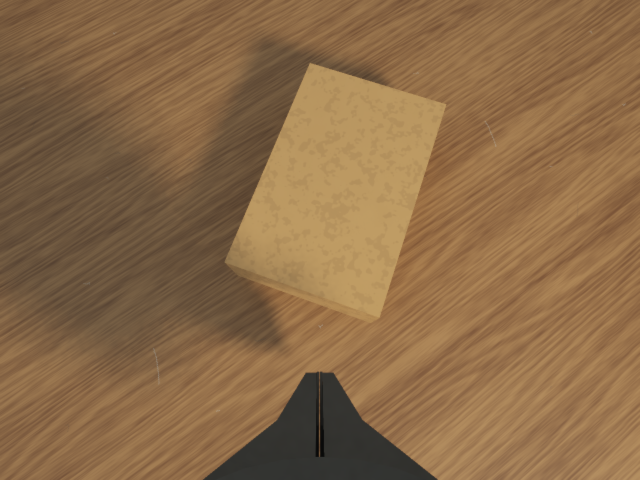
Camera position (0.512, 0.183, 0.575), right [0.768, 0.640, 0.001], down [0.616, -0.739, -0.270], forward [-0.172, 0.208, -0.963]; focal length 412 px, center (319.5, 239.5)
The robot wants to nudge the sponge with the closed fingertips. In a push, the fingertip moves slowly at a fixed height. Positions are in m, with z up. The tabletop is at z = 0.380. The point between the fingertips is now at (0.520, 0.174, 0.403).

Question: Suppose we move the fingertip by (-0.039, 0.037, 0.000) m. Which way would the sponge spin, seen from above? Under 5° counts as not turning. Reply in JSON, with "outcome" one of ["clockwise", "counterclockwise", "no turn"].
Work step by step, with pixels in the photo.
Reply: The push goes from (319, 388) to (305, 255).
In the photo, it goes mostly up.
The center of mass is at (340, 191). Projected to the push's height, it's at (340, 184).
The push's line passes left of the center of mass.
Pushing up, left of the center of mass, turns it clockwise.
Answer: {"outcome": "clockwise"}
